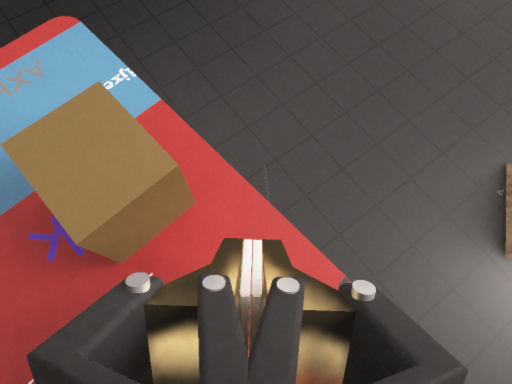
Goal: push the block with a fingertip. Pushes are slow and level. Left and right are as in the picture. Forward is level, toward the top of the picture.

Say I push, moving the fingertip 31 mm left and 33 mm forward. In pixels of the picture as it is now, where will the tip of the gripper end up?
[153, 166]

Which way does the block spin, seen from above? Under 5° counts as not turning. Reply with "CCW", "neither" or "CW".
CCW
